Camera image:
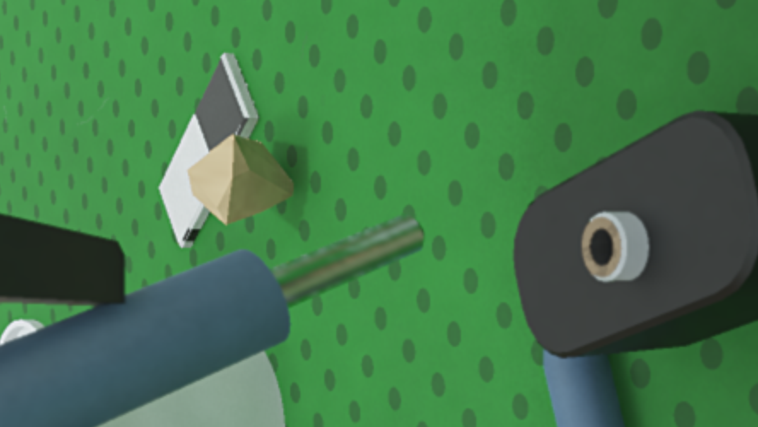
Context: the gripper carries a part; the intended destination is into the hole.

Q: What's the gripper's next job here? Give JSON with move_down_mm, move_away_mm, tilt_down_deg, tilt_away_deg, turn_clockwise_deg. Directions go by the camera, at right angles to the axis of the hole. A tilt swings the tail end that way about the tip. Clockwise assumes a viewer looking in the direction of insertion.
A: {"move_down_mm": 2.1, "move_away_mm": 1.8, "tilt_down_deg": -19, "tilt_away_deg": 1, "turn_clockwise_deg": 0}

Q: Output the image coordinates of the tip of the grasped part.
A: x=415, y=230

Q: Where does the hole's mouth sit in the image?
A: x=601, y=247

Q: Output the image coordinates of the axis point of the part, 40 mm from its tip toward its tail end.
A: x=26, y=395

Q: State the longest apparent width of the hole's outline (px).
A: 38 px

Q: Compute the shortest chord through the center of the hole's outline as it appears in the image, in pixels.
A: 24 px

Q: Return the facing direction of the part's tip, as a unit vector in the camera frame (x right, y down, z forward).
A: [0.67, -0.41, 0.62]

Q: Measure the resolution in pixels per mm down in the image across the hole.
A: 8.8

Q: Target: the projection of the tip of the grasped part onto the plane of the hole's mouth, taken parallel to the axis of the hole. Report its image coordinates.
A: x=611, y=228
